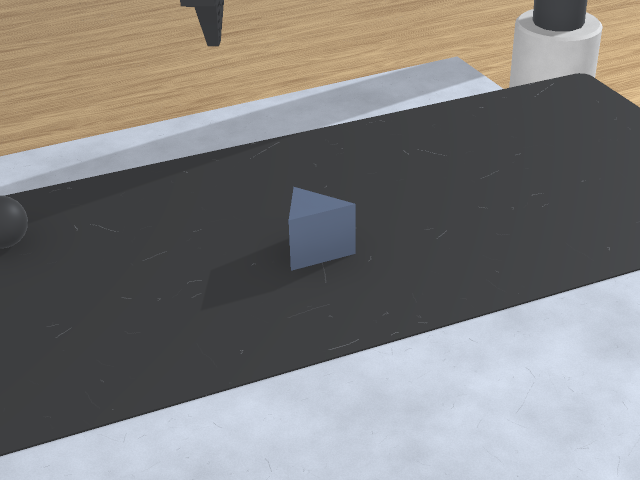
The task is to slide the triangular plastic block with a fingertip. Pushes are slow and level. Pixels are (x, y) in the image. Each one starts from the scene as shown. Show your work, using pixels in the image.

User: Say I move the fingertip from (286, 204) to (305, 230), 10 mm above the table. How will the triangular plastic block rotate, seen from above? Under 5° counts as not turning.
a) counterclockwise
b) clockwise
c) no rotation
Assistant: Center of mass: (313, 228)
The line of the push goes through the center of mass.
The fingertip meets that side 49° from head-on, so it slides along it, and the force ends up right of the center of mass.
That turns it counterclockwise.
Answer: a

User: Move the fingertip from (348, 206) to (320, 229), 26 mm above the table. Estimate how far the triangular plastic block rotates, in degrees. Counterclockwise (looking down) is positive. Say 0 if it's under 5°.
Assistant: Center of mass: (313, 228)
Looking along the push, its line passes 9 mm left of the center of mass.
Pushing on the left turns it clockwise.
Answer: -56
